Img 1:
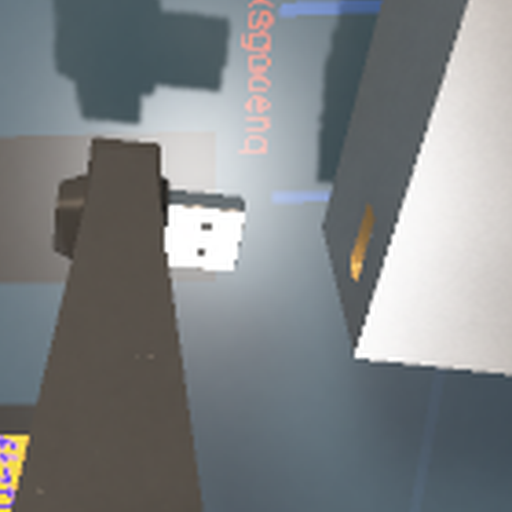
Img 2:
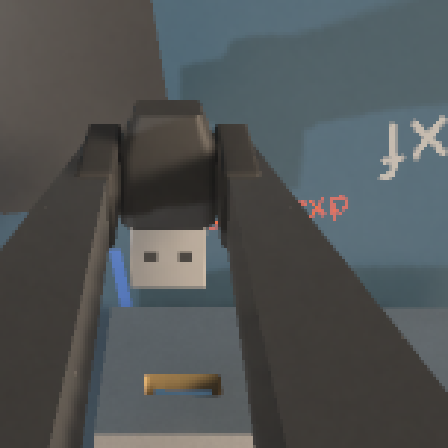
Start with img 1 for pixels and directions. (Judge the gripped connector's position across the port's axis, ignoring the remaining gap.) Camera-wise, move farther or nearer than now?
Nearer
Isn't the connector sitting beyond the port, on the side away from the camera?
Yes
